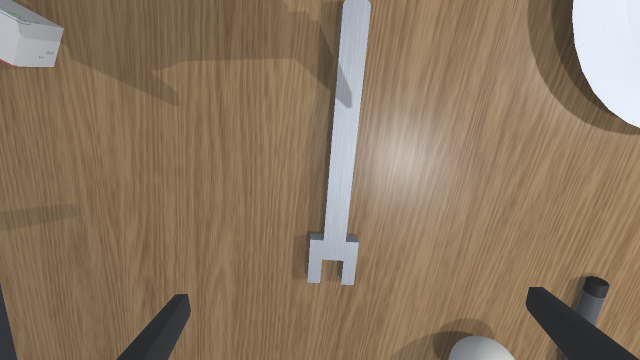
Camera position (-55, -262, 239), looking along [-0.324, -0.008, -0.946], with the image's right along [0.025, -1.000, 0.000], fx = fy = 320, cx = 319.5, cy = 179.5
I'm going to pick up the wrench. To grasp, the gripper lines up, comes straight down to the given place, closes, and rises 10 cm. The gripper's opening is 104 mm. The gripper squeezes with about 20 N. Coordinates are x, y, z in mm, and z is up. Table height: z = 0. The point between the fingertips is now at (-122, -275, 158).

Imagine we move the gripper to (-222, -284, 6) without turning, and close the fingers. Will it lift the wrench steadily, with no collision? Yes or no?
No

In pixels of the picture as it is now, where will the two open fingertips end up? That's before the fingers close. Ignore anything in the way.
(281, 277) and (402, 274)

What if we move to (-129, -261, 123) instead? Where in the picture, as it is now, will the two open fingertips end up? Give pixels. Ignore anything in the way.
(189, 259) and (437, 254)

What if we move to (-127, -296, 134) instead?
(270, 271) and (541, 266)

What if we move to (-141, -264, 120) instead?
(202, 280) and (439, 275)
